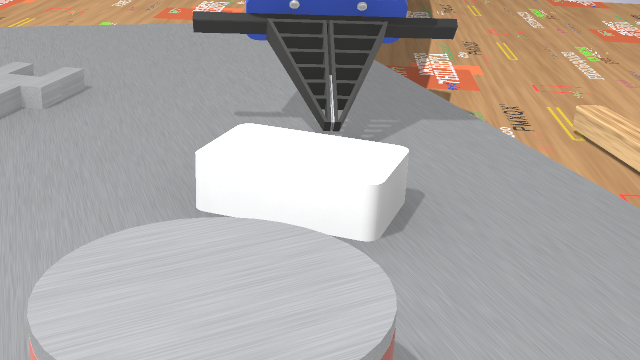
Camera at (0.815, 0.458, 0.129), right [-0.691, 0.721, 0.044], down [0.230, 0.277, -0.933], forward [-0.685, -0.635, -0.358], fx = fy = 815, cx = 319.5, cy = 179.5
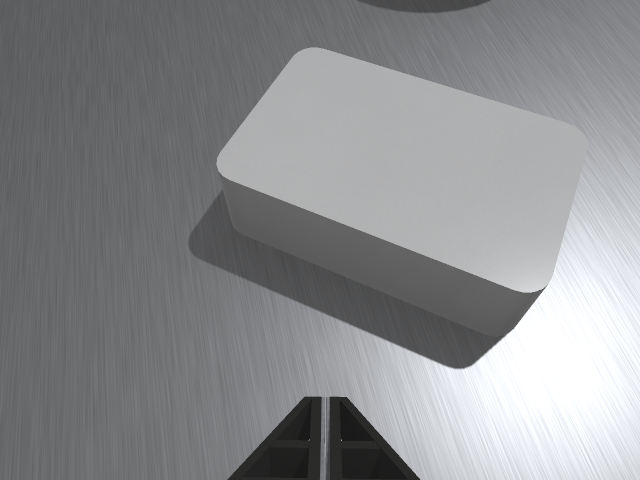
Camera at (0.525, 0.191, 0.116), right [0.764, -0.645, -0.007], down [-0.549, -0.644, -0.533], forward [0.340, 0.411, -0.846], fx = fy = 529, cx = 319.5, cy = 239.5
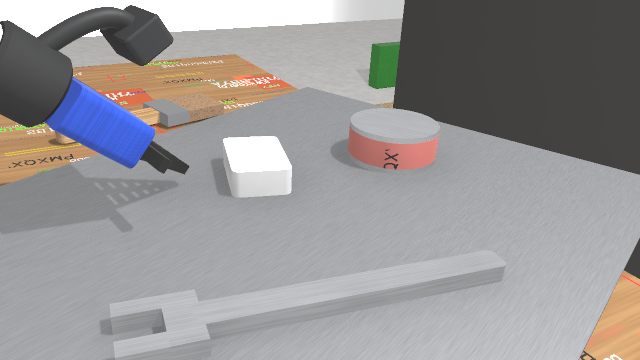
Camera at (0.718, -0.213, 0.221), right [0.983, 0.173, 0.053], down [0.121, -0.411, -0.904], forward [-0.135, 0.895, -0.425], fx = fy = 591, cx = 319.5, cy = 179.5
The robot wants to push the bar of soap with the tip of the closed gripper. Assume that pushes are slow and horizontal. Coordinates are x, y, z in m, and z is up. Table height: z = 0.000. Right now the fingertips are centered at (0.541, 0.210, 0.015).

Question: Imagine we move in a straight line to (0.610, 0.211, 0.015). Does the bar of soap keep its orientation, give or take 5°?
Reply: No.
